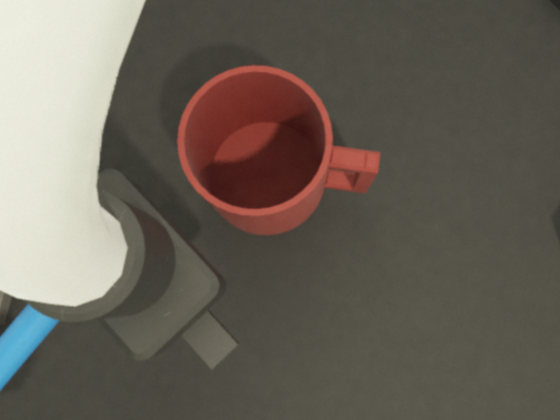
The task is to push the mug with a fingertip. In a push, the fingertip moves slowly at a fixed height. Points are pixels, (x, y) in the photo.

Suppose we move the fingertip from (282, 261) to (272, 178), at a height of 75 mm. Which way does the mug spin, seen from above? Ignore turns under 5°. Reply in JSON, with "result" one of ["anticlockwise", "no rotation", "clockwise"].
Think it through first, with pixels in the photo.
In the photo, it goes mostly up.
The center of mass is at (271, 163). Projected to the push's height, it's at (268, 152).
The push's line passes through the center of mass.
Pushing up, through the center of mass, slides it with almost no turn.
Answer: {"result": "no rotation"}
